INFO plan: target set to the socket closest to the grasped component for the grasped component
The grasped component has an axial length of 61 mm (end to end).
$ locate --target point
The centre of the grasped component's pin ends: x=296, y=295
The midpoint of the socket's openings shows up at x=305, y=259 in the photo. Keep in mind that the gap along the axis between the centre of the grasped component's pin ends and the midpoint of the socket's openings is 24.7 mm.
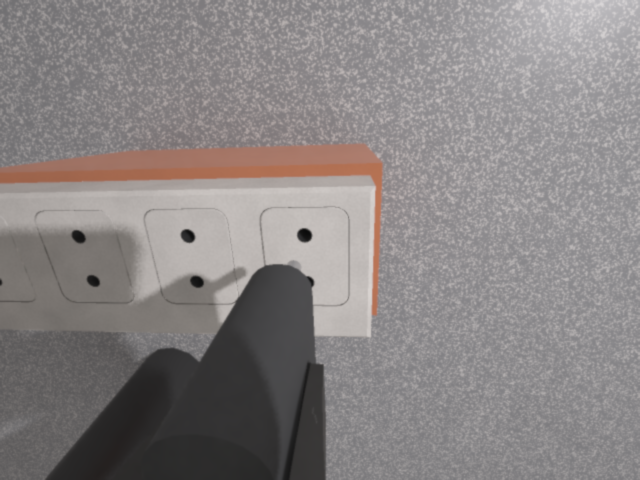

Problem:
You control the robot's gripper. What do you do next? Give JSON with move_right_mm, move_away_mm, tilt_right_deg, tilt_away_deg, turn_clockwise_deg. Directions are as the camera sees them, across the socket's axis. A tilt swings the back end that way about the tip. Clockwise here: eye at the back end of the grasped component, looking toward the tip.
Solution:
{"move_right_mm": -0.2, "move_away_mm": -0.5, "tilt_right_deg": 0, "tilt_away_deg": 0, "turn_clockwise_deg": 0}
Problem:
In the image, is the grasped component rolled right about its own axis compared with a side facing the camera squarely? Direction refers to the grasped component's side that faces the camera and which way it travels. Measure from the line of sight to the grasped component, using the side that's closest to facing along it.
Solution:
No
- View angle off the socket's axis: 25°
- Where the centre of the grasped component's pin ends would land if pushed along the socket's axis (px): x=306, y=260
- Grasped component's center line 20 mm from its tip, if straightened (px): x=283, y=339
